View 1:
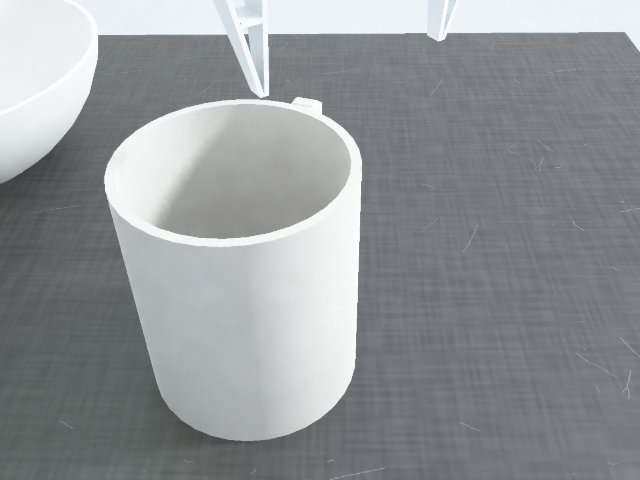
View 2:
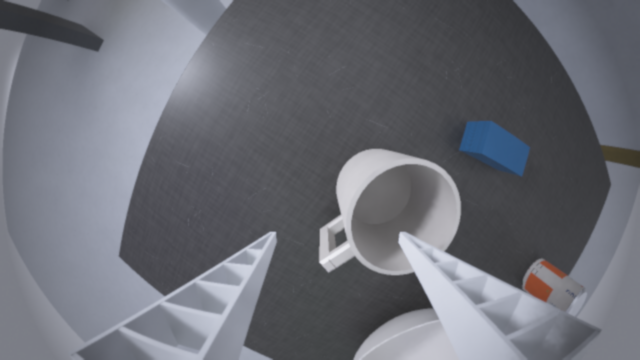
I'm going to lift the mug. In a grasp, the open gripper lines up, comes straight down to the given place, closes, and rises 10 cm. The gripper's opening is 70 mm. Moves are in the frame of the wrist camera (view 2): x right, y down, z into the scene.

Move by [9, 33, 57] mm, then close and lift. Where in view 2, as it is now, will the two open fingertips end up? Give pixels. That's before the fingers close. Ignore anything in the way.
[301, 259] and [384, 259]

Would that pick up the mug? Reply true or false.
false
